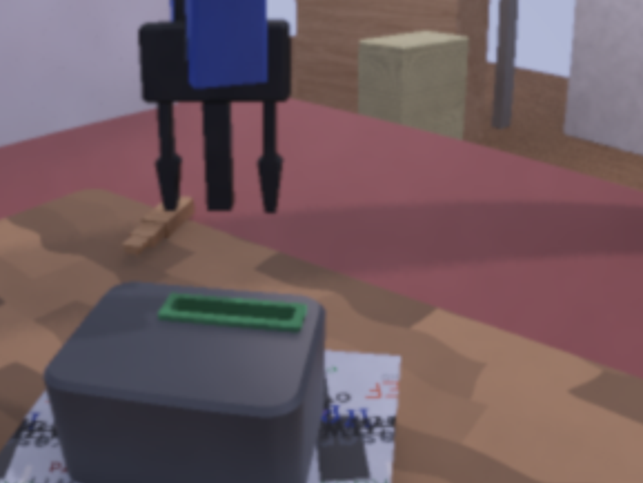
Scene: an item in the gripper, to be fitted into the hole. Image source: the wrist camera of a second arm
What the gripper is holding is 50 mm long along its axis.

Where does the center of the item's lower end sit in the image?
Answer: (220, 208)

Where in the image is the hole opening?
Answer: (232, 308)

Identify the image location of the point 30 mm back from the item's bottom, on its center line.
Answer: (216, 98)

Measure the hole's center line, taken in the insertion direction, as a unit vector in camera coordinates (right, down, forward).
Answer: [0.02, 0.91, 0.42]

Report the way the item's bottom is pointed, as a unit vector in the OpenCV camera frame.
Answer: [0.01, 0.91, 0.42]

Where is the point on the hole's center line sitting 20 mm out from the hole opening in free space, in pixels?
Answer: (228, 243)

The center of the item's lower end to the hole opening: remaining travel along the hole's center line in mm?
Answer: 27.9 mm

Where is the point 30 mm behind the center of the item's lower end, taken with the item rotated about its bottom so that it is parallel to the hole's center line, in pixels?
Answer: (215, 98)

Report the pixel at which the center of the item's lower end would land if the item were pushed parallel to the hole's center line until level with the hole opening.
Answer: (226, 299)

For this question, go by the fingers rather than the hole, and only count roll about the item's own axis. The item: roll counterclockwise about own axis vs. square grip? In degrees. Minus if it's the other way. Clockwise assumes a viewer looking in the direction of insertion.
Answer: -20

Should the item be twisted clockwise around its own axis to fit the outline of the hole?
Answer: Yes

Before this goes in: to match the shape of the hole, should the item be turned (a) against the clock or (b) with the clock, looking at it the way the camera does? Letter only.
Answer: b

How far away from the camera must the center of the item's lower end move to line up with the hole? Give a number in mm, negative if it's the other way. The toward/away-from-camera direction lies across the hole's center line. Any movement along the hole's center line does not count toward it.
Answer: -5.7

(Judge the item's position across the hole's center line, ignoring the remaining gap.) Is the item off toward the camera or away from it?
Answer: away
